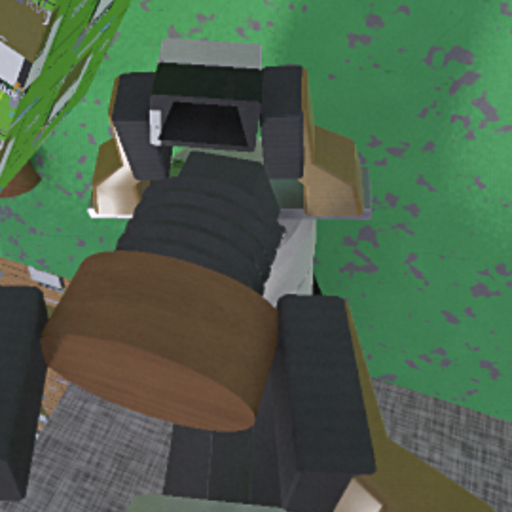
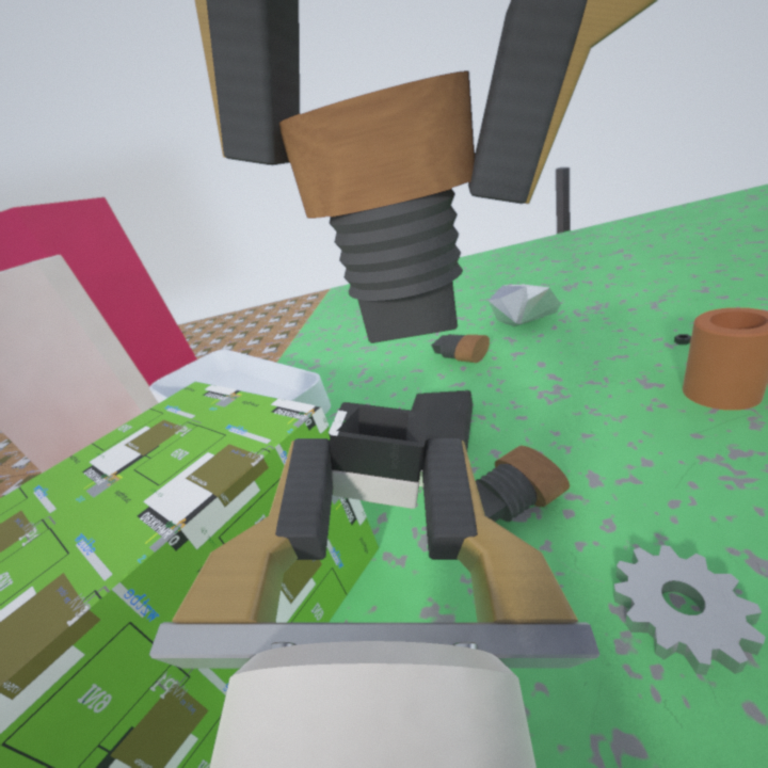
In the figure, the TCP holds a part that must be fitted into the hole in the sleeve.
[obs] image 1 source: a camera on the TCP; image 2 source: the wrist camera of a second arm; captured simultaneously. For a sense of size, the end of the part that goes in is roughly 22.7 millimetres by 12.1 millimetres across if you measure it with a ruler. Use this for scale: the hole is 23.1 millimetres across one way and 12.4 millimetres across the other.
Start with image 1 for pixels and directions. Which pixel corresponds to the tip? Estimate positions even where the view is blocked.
x=227, y=176

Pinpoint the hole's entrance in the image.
x=203, y=124

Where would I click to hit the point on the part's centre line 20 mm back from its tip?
x=197, y=248

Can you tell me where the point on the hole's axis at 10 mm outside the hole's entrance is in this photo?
x=200, y=150

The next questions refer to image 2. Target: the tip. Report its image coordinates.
x=412, y=327

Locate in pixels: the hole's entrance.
x=380, y=422

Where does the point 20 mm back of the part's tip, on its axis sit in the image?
x=398, y=250

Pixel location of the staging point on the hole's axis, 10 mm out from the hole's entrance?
x=381, y=394

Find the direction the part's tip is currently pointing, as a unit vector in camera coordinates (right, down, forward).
[0.21, 0.82, 0.54]

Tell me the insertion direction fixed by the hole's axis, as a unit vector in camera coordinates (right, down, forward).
[-0.04, 0.84, 0.55]

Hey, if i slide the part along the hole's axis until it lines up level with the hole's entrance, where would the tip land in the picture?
x=405, y=408

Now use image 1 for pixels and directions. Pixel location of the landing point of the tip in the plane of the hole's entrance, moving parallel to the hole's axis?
x=232, y=98

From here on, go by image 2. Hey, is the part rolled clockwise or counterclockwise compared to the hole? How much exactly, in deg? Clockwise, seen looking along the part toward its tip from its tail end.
6° counterclockwise

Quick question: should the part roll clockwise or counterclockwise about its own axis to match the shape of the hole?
clockwise

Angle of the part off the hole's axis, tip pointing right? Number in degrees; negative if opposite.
+14

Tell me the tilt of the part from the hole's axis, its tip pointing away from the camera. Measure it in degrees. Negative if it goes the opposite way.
+1

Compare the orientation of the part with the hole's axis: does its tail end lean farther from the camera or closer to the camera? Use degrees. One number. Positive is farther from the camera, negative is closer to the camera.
-1

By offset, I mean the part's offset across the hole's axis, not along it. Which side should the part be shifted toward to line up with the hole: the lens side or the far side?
the lens side

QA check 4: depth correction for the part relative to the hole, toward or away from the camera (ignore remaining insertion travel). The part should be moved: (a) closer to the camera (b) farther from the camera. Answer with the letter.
a
